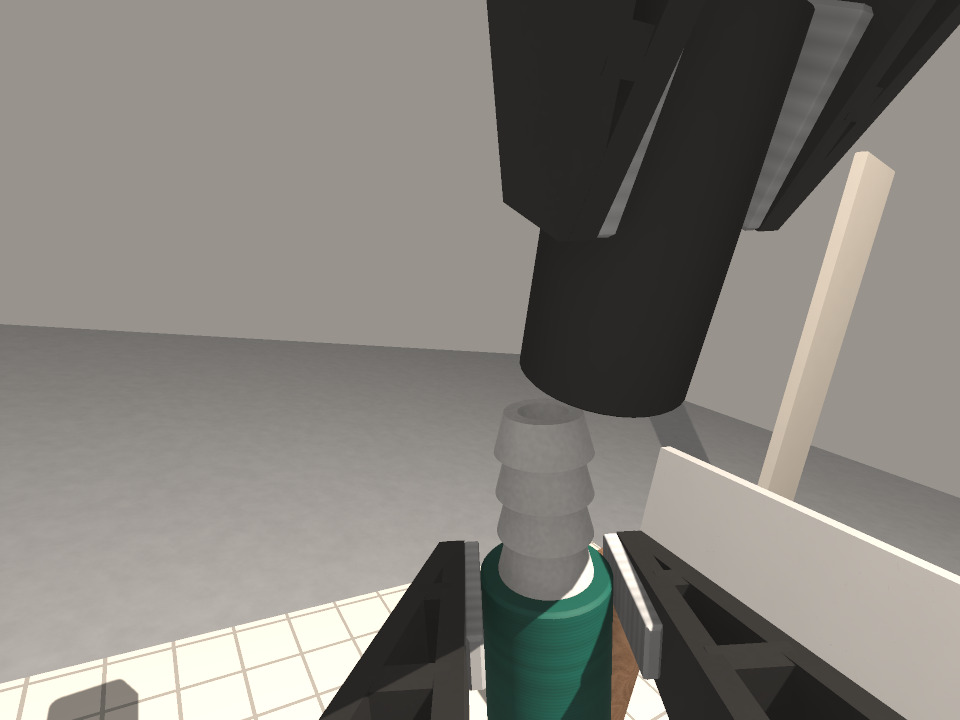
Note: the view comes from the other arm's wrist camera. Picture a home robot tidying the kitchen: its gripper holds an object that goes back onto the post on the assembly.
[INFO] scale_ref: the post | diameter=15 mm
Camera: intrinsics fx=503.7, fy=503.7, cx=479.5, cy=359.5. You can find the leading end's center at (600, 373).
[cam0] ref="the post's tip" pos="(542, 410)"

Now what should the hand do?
Tilt the object's back end 11 degrees left and 12 degrees farther from the camera, pivoting on its leading end. Shift the object 0.8 cm left and 0.8 cm farther from the camera. Then guide it straight on.

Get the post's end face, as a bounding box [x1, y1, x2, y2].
[503, 398, 583, 425]

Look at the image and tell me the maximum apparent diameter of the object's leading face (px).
169

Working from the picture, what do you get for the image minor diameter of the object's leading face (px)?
72

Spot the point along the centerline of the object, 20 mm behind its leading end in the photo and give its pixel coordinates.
(639, 211)

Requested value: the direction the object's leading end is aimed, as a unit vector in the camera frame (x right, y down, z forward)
[-0.10, 0.89, 0.45]

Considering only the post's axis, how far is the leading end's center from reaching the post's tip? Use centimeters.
0.8 cm

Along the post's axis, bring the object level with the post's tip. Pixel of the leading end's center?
(599, 431)
